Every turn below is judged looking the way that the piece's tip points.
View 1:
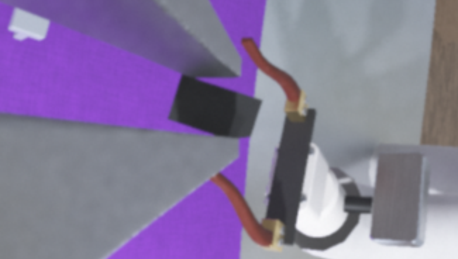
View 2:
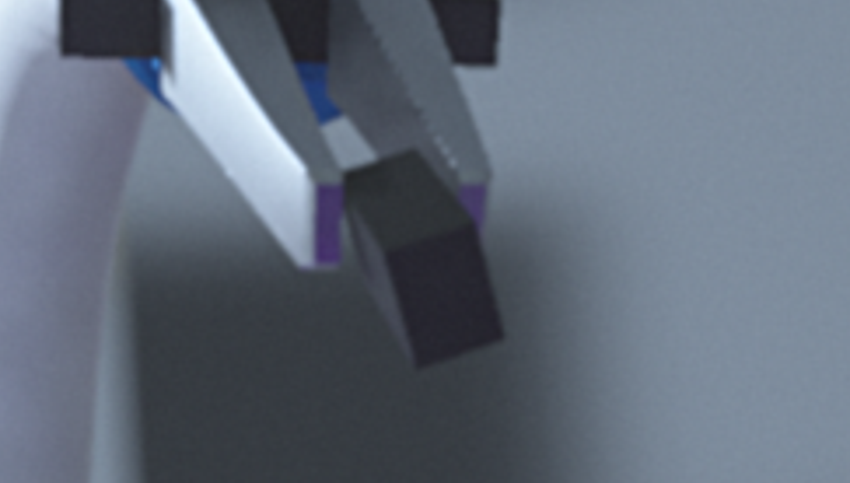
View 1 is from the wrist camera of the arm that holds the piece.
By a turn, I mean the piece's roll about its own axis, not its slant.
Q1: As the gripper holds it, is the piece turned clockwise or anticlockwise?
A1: Clockwise
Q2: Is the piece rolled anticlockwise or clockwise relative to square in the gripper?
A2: Clockwise
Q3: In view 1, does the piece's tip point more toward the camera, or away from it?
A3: Away
